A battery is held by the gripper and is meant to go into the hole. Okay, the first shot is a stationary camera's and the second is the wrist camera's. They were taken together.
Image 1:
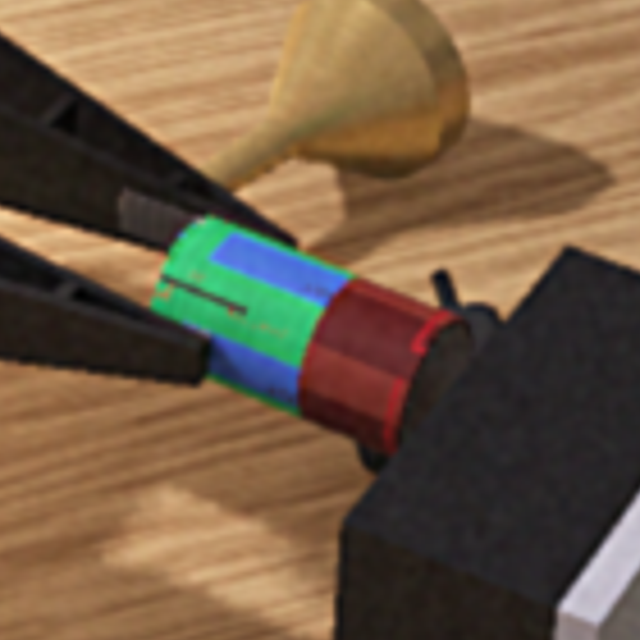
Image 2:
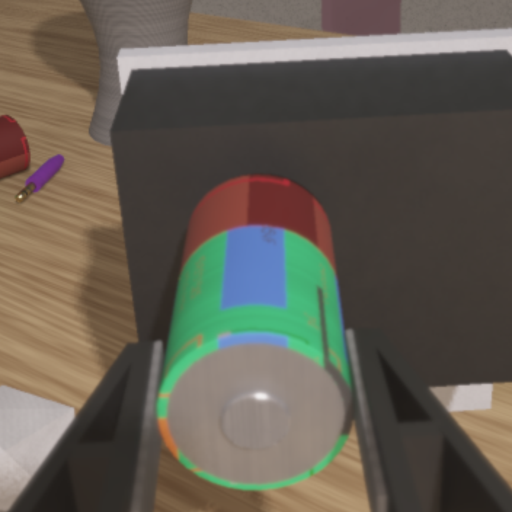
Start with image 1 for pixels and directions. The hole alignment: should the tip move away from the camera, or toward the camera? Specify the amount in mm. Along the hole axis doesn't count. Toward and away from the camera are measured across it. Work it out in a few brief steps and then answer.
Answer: Image 1: tip at [437, 391], hole at [489, 436]
Image 2: tip at [259, 239], hole at [259, 237]
Let g be the gap along the axis, d the offset away from image 1's camera, and s the offset downward in image 1
s ≈ -3.8 mm
In image 1 it looks 10.8 mm out along the axis: 0.96 g - 0.3 d = 10.8
In image 2 it looks -0.2 mm across the axis (right is positive): -0.74 d + 0.67 s = -0.2
Solving: g = 10.3 mm, d = -3.2 mm
Final answer: away, 3.2 mm

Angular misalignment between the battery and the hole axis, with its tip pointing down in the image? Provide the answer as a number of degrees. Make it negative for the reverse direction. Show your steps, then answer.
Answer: Tip at [437, 391]
50 mm back along its center line: [185, 287]
If it were straight, that would be at [180, 292]
The difference has a component of 6.1 px up in the image
At about 5.85 px/mm, that's 6.1 / 5.85 = 1.0 mm
Its back end leans asin(1.0 / 50) = 1° that way, so its tip points down in the image
Final answer: 1

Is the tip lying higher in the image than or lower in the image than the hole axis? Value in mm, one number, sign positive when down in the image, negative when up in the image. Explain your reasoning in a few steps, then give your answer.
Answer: Tip at [437, 391], hole at [489, 436]
Gap along the axis ≈ 10.3 mm
Pushed straight in, it lands at [492, 412]
Its miss has a component of 23.0 px up in the image
Scale that way ≈ 6.07 px/mm
Offset = 23.0 / 6.07 = 3.8 mm
Final answer: -3.8

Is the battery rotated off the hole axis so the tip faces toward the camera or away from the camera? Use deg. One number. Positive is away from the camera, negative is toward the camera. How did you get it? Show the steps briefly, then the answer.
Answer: Tip at [437, 391]
50 mm back along its center line: [185, 287]
If it were straight, that would be at [180, 292]
The difference has a component of 2.6 px away from the camera
At about 2.16 px/mm, that's 2.6 / 2.16 = 1.2 mm
Its back end leans asin(1.2 / 50) = 1° that way, so its tip points toward the camera
Final answer: -1

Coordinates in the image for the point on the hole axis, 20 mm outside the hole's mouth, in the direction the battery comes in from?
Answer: [384, 395]

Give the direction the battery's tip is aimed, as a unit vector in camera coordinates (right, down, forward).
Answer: [0.86, 0.27, -0.44]

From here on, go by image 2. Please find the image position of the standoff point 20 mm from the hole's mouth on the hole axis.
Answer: [262, 291]

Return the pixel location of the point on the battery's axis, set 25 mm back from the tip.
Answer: [257, 314]

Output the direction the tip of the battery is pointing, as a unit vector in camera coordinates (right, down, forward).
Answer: [-0.02, -0.45, 0.89]

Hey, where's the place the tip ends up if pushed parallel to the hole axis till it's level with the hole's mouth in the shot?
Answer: [258, 214]

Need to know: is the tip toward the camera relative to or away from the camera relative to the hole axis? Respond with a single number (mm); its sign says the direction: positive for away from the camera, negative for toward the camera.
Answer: -5.0

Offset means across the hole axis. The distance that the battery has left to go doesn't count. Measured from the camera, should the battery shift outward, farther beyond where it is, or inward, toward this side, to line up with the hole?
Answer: Outward
